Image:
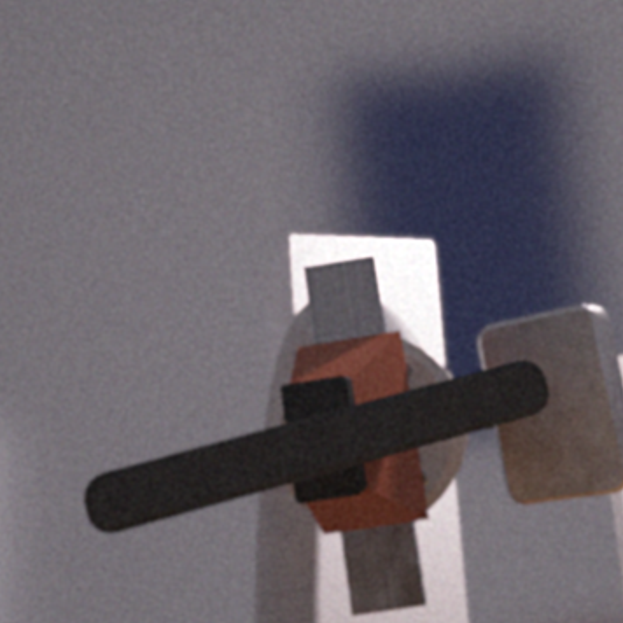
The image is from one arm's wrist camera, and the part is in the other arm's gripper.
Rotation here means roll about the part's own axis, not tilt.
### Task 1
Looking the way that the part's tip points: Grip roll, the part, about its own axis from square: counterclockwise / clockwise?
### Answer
clockwise

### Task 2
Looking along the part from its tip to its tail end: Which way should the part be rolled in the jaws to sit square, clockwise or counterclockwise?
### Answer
clockwise

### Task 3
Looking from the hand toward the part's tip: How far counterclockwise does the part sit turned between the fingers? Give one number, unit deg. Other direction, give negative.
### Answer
-7
